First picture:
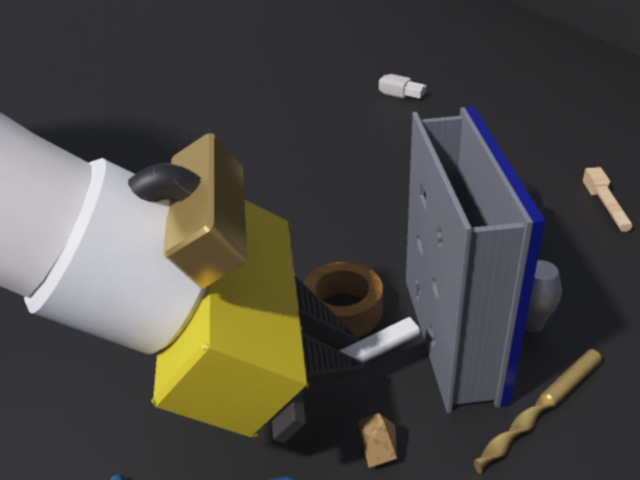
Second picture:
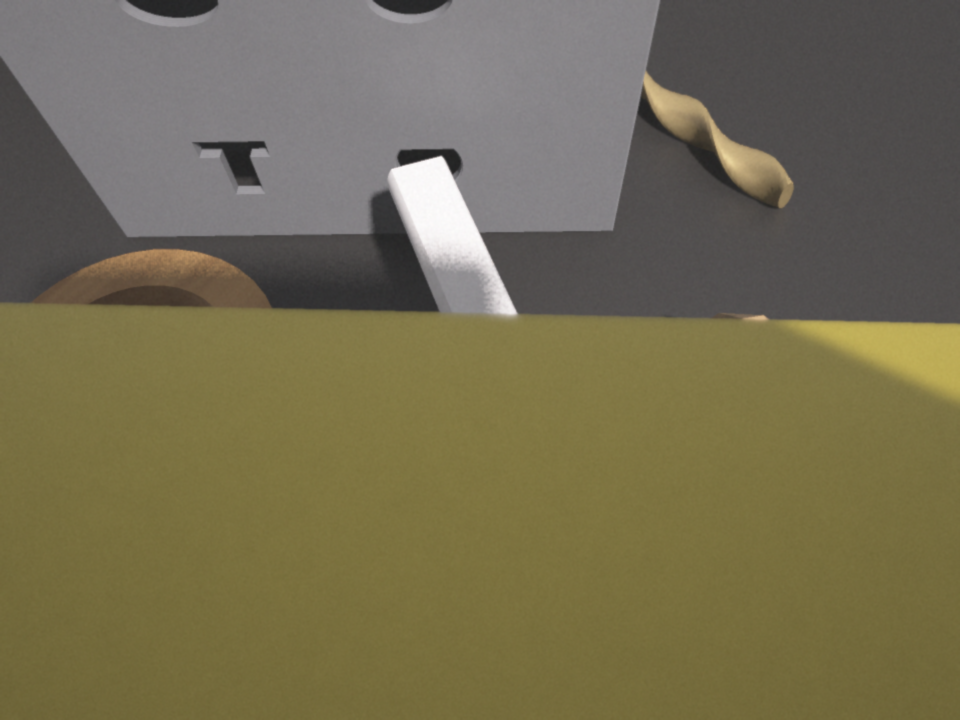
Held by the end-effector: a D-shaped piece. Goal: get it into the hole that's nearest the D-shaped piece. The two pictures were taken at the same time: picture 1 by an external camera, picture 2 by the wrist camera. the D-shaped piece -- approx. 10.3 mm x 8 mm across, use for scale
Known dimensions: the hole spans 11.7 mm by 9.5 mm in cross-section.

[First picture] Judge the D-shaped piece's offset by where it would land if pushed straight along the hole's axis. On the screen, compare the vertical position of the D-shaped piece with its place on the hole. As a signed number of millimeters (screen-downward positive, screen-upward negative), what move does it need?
+5.5 mm
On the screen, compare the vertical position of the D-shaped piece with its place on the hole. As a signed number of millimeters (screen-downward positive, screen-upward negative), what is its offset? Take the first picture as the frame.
-5.5 mm
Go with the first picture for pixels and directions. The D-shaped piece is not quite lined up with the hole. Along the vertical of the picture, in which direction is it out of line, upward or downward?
Upward
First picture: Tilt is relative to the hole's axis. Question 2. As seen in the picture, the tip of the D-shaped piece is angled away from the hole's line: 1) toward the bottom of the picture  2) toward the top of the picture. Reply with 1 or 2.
2
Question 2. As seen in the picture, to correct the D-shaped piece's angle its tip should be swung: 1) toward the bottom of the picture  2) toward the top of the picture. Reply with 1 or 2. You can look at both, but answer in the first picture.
1
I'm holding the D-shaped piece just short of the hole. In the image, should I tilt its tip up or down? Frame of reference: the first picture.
Down
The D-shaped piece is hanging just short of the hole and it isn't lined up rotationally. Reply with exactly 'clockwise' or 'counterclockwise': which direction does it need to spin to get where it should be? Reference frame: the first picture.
counterclockwise
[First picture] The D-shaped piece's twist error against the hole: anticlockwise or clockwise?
The twist error is clockwise.
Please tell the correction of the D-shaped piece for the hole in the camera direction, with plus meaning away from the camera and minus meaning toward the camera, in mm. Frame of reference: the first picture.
+4.5 mm
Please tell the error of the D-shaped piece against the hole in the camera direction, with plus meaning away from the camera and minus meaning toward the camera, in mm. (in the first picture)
-4.5 mm
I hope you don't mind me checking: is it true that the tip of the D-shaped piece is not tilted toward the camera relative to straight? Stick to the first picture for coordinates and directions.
Yes
